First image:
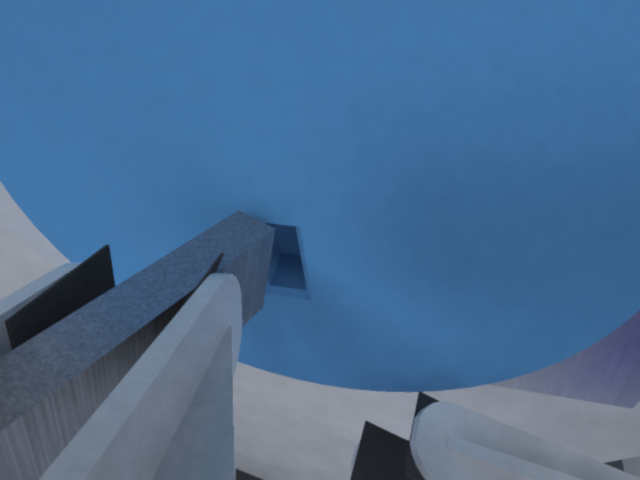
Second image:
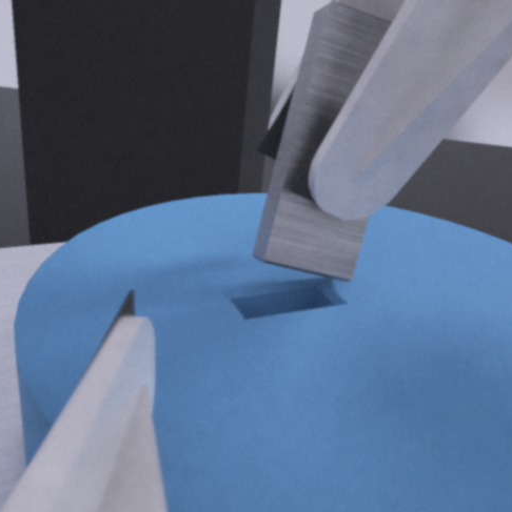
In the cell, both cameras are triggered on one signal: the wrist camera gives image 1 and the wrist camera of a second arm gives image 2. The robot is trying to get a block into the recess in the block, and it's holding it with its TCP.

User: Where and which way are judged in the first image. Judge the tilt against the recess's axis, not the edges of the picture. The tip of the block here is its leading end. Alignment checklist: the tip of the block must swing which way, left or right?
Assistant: left

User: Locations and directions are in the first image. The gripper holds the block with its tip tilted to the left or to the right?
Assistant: The tip is tilted to the right.

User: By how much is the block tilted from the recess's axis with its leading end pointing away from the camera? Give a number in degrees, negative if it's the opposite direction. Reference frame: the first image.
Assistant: 10

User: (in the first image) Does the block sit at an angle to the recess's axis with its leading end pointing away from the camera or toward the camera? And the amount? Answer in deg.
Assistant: 10 deg away

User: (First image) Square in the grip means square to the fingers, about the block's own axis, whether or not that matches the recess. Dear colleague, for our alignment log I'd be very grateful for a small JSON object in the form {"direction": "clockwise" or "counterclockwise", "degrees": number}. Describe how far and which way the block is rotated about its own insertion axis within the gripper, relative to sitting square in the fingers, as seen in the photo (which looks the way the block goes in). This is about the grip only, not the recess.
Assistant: {"direction": "clockwise", "degrees": 11}

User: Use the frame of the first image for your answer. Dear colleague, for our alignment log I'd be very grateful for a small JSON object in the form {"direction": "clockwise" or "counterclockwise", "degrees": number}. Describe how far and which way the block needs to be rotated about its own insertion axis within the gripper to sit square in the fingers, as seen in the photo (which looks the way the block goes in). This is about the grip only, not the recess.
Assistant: {"direction": "counterclockwise", "degrees": 11}

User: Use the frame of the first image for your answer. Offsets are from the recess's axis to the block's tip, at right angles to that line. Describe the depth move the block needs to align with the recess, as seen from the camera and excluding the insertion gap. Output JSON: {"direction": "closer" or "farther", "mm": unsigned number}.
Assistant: {"direction": "farther", "mm": 3}

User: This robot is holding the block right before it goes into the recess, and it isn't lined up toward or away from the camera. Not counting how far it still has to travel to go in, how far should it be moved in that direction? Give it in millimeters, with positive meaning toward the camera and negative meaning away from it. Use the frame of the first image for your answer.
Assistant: -3 mm

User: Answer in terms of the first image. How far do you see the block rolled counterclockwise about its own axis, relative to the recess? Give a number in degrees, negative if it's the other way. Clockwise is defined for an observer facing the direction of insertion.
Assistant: -10
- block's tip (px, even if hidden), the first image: [253, 259]
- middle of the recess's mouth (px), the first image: [279, 263]
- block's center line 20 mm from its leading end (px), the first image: [182, 315]
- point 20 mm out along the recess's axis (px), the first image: [248, 345]
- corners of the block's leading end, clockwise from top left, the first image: [243, 213], [274, 228], [262, 302], [235, 286]
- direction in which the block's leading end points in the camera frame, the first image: [0.48, -0.43, 0.76]
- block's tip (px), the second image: [300, 270]
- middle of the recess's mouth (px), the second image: [284, 297]
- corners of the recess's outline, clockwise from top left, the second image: [229, 292], [316, 281], [338, 301], [247, 314]
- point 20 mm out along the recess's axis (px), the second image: [296, 208]
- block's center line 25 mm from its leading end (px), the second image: [330, 156]
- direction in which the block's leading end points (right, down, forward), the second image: [-0.24, 0.97, 0.09]
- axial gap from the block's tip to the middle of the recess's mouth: 4 mm
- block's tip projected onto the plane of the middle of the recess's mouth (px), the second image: [298, 286]
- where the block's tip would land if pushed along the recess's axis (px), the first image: [259, 245]

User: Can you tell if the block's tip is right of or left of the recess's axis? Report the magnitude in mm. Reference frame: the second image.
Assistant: 3 mm right

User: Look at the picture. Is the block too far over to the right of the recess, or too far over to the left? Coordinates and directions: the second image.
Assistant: right
